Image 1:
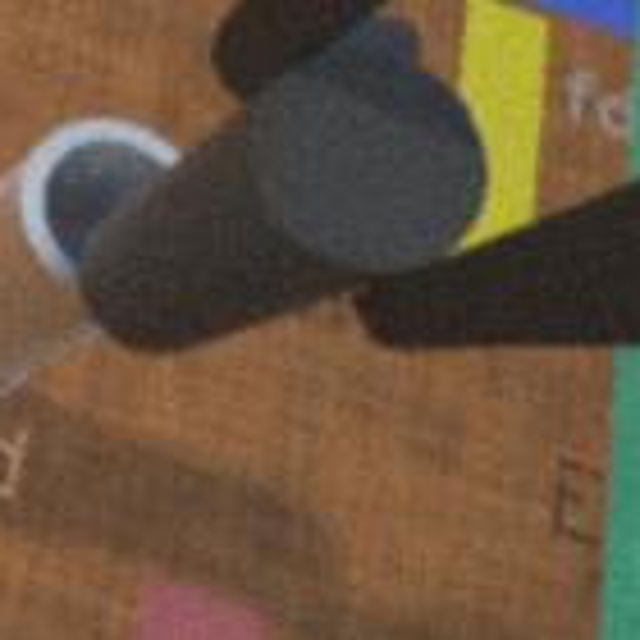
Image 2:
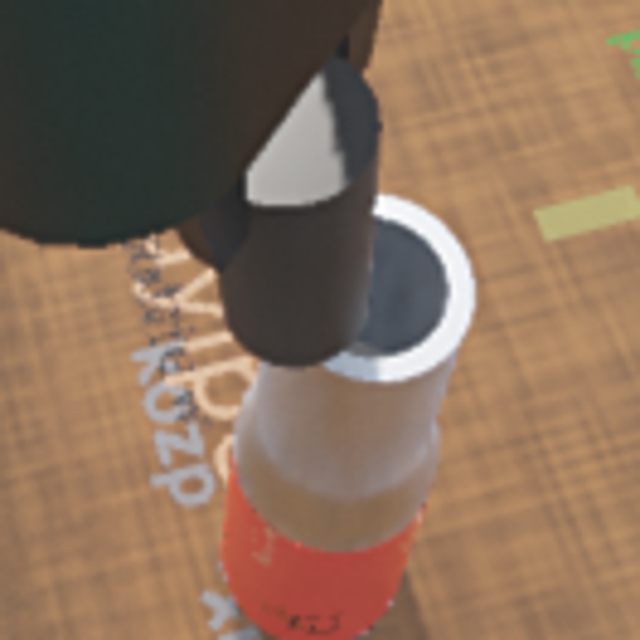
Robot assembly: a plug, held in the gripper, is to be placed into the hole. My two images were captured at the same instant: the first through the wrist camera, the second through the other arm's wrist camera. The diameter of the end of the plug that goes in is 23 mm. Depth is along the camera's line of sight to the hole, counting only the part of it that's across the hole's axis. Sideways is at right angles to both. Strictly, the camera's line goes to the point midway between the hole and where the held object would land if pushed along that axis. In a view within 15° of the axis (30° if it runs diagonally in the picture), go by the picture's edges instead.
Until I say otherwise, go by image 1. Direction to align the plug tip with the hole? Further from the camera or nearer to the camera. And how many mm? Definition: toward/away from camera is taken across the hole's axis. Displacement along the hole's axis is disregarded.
Further, 8 mm

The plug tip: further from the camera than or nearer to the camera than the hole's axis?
Nearer

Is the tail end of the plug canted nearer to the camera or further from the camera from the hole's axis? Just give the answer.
Nearer

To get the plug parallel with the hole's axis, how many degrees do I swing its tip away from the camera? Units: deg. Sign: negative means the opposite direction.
-6
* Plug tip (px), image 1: [153, 281]
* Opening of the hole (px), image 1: [116, 211]
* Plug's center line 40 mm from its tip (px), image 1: [334, 176]
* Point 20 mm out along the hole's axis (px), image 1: [199, 155]
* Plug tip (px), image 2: [295, 301]
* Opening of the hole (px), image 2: [371, 285]
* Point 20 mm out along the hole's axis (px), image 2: [385, 222]
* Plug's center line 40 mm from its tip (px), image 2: [286, 146]
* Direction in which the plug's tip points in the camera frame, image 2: [0.09, 0.61, 0.79]
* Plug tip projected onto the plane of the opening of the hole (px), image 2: [291, 326]
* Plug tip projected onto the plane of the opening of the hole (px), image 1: [120, 299]

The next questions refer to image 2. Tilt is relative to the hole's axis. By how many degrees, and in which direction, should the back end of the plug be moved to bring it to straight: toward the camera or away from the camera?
3°, toward the camera
